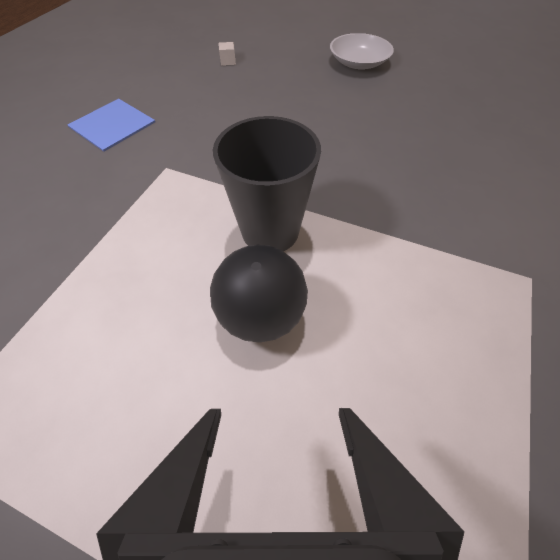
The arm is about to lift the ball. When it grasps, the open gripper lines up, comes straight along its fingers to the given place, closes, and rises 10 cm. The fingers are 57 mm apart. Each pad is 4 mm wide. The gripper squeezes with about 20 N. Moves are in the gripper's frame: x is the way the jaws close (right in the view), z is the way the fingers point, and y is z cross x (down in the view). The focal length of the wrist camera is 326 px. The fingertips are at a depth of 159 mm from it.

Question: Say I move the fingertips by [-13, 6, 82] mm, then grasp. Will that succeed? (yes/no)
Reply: no

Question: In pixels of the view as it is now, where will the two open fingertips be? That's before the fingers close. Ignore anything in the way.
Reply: [222, 340] and [300, 340]

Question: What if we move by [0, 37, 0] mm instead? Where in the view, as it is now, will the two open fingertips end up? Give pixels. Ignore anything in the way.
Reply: [225, 470] and [334, 469]

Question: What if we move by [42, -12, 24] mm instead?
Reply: [304, 362] and [409, 361]

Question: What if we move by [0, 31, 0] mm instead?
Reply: [225, 461] and [335, 461]

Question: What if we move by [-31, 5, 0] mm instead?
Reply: [158, 419] and [274, 419]
